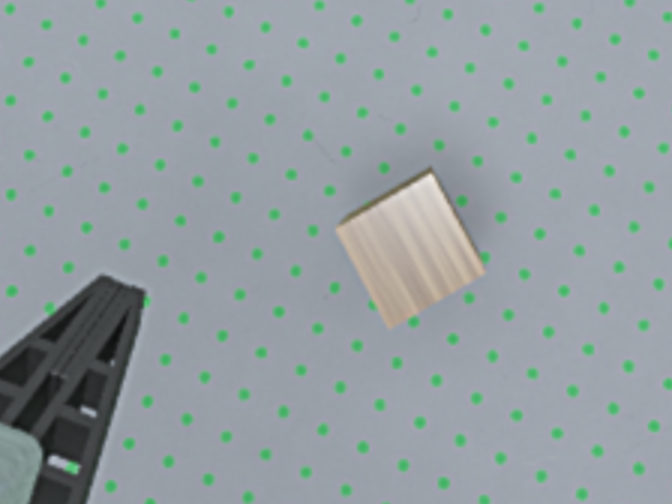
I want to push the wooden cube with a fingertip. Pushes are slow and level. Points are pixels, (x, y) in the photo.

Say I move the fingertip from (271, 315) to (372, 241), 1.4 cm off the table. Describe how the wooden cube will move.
It slides, and turns clockwise by about 15° (seen from above).
